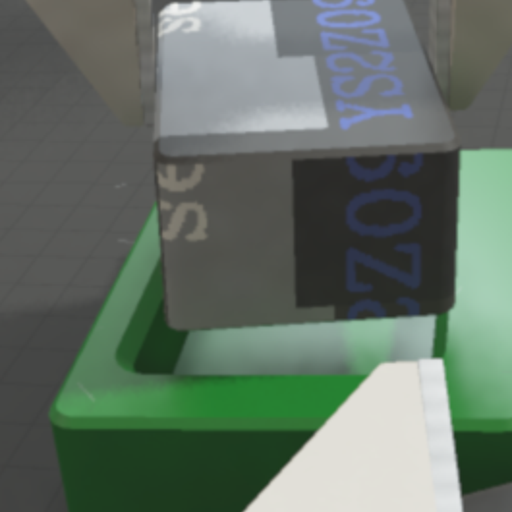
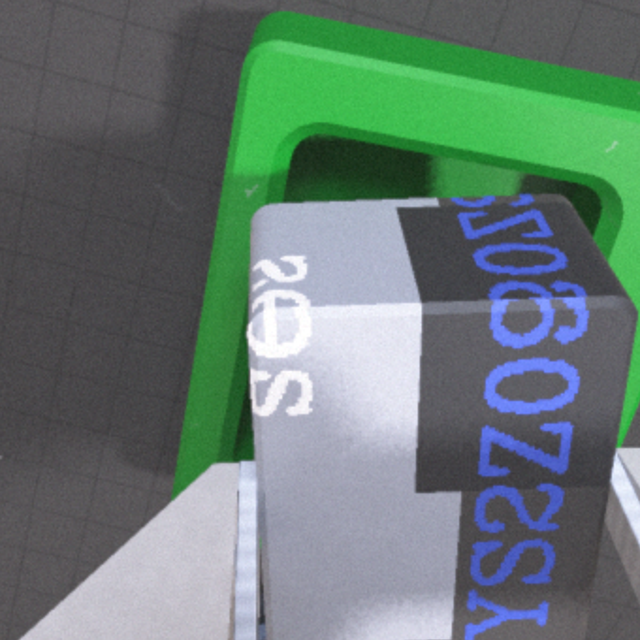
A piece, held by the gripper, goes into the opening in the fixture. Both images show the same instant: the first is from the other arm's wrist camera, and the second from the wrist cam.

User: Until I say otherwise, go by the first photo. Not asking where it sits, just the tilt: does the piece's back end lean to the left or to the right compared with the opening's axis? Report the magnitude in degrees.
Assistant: 4° right

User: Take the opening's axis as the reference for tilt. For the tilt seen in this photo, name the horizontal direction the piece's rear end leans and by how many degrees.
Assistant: Right, 4°

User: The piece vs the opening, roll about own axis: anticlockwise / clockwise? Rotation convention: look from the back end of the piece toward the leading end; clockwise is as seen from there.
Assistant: Anticlockwise

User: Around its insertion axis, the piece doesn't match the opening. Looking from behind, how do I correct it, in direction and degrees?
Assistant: Clockwise by 12°

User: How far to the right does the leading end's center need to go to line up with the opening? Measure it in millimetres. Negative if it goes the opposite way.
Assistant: 0

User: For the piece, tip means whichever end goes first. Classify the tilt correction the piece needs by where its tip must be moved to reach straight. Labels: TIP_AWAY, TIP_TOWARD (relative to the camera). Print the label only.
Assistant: TIP_TOWARD

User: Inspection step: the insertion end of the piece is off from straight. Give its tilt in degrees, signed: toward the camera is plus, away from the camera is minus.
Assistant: -2°

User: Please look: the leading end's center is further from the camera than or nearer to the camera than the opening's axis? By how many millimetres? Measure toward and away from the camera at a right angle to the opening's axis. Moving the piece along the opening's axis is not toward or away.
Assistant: 0 mm

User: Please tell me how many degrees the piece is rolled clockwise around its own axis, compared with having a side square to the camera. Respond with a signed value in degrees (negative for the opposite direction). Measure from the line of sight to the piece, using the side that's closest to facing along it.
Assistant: -3
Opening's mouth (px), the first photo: [303, 260]
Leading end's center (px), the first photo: [299, 225]
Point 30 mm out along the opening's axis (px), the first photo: [282, 58]
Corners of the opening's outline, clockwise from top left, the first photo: [207, 179], [447, 175], [428, 365], [124, 365]
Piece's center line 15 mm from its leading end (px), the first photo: [296, 126]
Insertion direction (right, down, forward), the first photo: [0.07, 0.91, 0.41]
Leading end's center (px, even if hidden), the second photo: [406, 379]
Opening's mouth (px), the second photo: [404, 351]
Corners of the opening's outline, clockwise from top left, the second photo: [295, 133], [614, 195], [493, 529], [227, 482]
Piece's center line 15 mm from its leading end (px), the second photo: [422, 458]
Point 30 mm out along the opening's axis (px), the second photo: [420, 506]
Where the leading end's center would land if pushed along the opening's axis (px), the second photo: [403, 354]
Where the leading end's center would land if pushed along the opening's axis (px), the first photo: [302, 262]

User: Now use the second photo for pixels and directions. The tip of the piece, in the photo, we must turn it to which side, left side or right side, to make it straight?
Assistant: right
